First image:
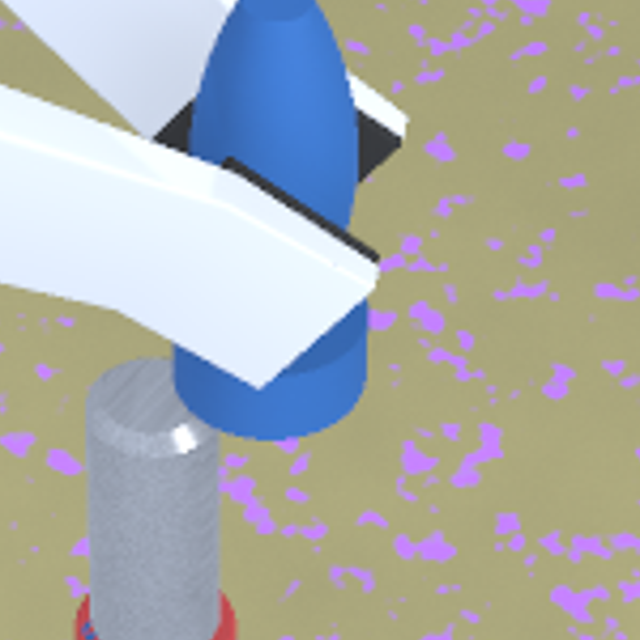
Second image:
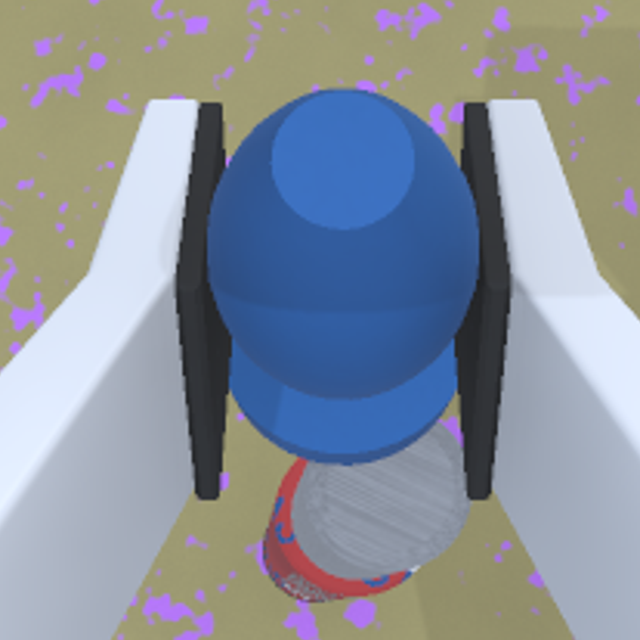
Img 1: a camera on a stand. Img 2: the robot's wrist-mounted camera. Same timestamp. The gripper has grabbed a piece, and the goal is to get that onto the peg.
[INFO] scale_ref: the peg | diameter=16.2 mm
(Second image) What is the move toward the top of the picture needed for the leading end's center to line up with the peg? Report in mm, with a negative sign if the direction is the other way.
-13.3
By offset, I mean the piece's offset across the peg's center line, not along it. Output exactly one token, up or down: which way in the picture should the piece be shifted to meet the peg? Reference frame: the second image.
down
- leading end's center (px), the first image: (269, 375)
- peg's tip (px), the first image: (152, 395)
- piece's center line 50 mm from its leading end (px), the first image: (276, 55)
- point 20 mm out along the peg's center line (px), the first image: (151, 280)
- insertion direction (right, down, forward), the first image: [-0.04, 0.69, 0.72]
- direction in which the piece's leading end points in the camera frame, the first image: [-0.04, 0.74, 0.67]
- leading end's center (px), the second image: (343, 344)
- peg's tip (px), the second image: (390, 485)
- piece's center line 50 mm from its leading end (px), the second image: (343, 200)
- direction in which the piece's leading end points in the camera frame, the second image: [0.00, 0.35, 0.94]
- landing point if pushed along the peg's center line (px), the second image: (342, 346)
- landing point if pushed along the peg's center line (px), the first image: (269, 380)
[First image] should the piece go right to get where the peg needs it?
no
